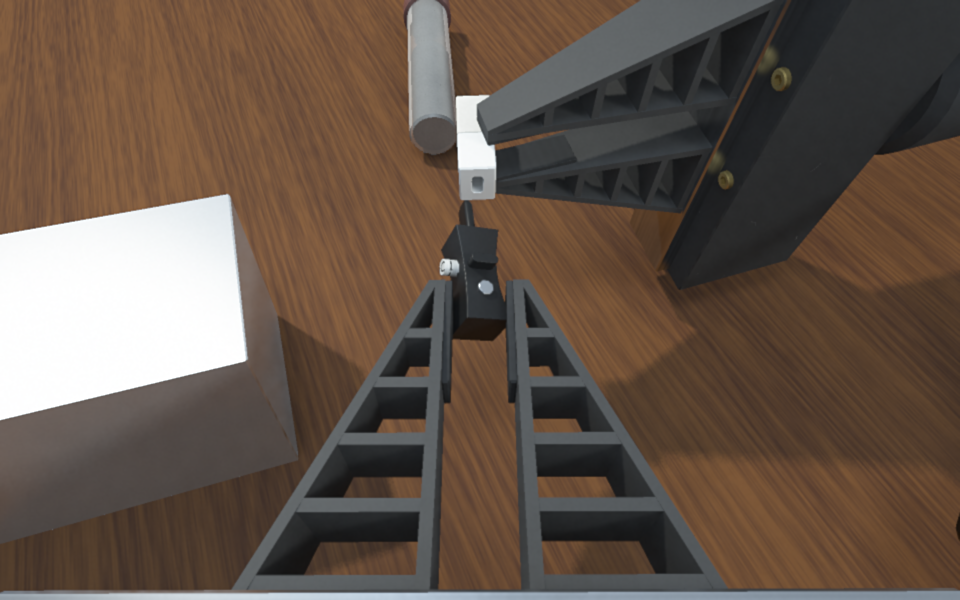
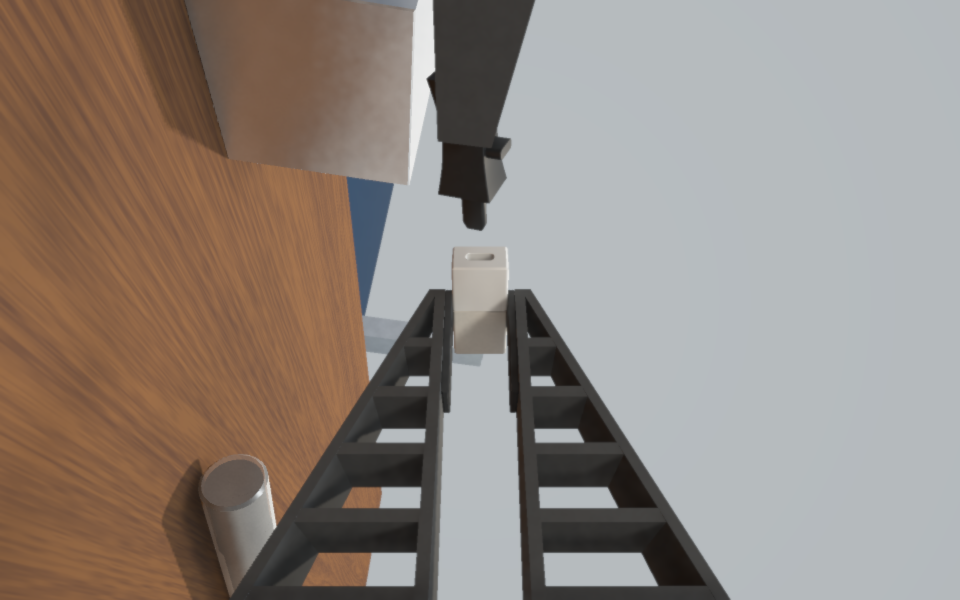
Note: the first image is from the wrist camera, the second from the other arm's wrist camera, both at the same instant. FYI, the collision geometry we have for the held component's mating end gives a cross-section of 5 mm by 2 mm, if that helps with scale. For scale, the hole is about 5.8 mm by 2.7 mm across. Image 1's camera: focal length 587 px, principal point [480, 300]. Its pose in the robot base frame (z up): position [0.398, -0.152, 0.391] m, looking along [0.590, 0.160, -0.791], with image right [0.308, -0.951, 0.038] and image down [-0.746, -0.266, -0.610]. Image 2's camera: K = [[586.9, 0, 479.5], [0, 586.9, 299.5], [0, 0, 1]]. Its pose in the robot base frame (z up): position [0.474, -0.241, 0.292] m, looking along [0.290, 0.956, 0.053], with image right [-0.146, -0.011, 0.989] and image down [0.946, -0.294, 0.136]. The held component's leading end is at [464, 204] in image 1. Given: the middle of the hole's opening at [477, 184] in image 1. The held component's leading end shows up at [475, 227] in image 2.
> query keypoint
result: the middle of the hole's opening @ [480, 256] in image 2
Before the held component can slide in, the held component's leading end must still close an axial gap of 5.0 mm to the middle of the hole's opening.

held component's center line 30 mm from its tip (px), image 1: [479, 319]
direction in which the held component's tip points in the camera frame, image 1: [-0.12, -0.88, 0.45]
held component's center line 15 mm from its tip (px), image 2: [471, 162]
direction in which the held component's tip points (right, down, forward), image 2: [0.04, 0.74, 0.67]
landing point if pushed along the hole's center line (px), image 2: [475, 248]
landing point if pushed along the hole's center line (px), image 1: [463, 188]
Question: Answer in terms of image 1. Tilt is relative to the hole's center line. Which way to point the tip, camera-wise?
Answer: Away from the camera.
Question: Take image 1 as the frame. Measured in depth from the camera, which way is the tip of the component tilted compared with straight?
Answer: Toward the camera
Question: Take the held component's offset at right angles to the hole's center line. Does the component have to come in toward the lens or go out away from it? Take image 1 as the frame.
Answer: in
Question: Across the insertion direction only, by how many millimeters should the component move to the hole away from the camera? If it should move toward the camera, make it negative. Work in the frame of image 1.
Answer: -0.9 mm
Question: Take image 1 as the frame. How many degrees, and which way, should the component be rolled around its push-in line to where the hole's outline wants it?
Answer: 21° counterclockwise.
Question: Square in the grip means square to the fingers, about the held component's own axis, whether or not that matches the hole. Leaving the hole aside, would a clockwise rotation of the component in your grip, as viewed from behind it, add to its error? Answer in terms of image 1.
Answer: Yes
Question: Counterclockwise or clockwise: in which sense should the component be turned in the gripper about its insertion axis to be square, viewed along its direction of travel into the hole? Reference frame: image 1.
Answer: Counterclockwise
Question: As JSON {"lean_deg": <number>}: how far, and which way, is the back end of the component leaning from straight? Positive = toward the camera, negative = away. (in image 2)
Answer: {"lean_deg": 4}
